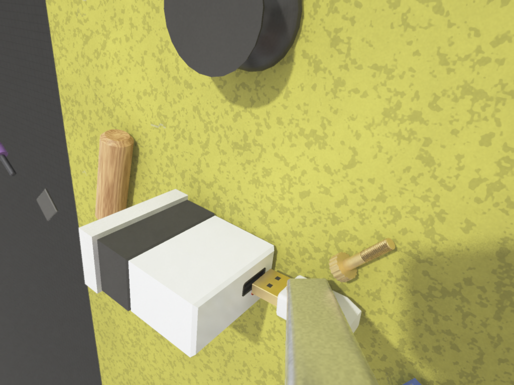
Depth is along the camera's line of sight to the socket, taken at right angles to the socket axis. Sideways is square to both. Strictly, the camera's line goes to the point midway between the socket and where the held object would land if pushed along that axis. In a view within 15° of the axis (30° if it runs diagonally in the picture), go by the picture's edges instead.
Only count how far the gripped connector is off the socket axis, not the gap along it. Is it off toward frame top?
Yes

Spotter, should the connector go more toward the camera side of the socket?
Yes

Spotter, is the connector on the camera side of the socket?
No

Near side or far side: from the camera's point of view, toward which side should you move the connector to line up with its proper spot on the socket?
Near side

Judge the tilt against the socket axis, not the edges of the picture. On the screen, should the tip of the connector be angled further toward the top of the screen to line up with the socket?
Yes

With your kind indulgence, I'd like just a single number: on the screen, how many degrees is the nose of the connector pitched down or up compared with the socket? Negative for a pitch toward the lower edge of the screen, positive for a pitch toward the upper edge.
-3°

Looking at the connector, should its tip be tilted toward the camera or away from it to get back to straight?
toward

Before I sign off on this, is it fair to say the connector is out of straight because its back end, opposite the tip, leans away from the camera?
No
